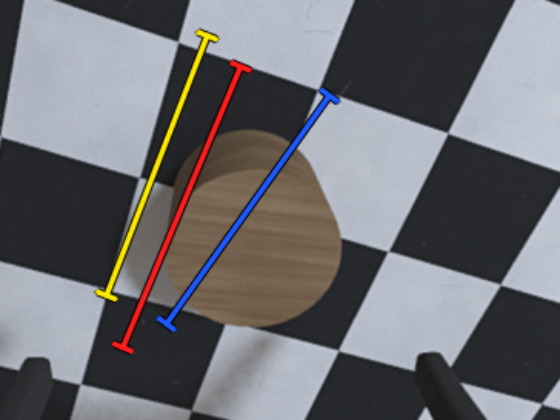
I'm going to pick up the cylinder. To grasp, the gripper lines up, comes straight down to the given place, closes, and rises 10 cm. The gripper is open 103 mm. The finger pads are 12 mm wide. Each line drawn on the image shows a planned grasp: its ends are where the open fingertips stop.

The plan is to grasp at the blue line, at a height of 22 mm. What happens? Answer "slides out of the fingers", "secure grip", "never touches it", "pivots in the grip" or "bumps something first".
secure grip
